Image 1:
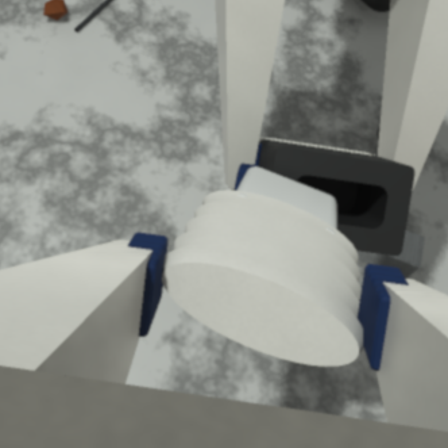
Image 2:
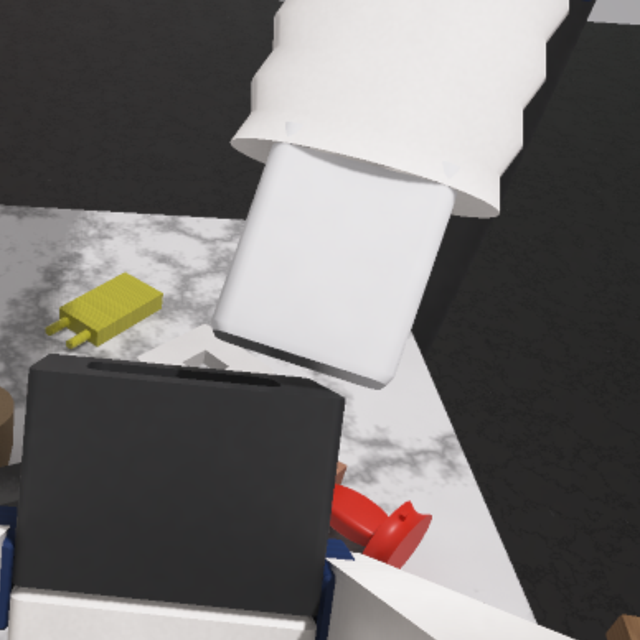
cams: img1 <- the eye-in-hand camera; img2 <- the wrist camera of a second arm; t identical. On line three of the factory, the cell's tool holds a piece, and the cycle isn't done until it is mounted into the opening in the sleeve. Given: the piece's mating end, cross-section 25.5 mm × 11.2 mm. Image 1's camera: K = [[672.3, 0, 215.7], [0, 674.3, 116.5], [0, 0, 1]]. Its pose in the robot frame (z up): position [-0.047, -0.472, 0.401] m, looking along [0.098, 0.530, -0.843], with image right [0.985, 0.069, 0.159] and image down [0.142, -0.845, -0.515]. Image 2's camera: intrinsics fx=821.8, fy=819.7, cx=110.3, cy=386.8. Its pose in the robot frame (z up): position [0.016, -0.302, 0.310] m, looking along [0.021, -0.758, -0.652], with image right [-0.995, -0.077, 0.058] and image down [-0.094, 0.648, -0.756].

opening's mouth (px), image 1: (339, 202)
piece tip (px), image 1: (287, 198)
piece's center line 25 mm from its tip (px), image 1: (280, 227)
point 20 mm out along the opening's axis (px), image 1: (362, 215)
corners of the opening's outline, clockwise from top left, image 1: (296, 173), (389, 186), (382, 230), (289, 217)
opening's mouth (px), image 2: (182, 373)
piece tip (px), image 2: (296, 360)
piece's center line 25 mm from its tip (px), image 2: (354, 192)
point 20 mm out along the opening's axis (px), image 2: (197, 228)
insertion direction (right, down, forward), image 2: [-0.09, 0.99, 0.12]
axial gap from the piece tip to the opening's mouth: 3.3 mm
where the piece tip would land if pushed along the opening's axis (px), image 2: (293, 383)
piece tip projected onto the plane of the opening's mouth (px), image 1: (284, 196)
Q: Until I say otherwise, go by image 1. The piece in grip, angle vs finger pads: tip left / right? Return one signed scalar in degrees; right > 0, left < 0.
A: 6
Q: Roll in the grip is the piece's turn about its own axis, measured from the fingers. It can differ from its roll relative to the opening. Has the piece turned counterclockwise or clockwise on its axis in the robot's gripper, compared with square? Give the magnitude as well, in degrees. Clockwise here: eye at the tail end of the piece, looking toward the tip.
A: 13° clockwise
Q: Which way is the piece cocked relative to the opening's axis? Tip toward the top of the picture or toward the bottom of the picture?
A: up
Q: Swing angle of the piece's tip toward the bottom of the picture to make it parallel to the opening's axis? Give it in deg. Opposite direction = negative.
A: 6
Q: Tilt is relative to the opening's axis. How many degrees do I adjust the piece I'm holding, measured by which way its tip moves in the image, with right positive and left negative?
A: -15°
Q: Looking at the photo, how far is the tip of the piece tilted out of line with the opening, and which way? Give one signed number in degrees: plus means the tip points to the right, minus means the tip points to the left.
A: 15°
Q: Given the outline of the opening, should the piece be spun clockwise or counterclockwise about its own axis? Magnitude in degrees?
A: 11° counterclockwise
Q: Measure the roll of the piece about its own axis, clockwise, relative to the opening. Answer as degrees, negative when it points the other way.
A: 11
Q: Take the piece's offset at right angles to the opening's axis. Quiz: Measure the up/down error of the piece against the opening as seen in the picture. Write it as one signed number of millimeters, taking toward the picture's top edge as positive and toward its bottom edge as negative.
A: +1.7 mm
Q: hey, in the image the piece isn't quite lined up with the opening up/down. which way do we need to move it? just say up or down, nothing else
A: down
